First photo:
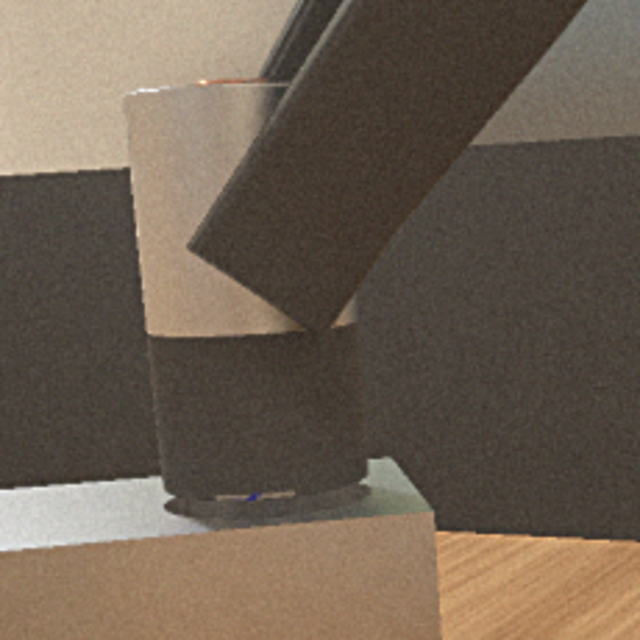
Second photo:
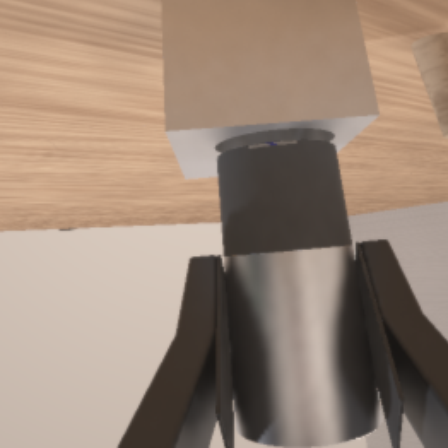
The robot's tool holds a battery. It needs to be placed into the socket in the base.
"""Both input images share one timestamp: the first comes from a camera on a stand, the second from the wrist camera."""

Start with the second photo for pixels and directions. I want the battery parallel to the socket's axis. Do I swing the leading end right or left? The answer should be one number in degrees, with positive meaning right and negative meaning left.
0.0
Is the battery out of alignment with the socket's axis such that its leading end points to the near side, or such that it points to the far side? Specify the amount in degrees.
0.0°
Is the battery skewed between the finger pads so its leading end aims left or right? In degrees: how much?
0.0°
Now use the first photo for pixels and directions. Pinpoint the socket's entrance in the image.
(268, 497)
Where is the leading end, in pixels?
(267, 481)
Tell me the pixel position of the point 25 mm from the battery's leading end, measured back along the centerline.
(254, 326)
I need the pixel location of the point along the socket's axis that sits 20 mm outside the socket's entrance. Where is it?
(258, 374)
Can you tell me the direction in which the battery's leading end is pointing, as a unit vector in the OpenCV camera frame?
[0.05, 0.97, 0.22]
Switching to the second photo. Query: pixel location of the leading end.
(275, 152)
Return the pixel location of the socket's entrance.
(274, 143)
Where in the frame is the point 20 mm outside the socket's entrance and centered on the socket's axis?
(283, 219)
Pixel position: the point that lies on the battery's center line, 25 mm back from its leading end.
(287, 250)
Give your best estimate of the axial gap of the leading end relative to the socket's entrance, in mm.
2.6
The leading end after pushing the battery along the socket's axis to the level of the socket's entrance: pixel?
(274, 143)
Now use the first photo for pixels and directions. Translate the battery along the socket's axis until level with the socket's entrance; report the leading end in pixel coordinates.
(268, 497)
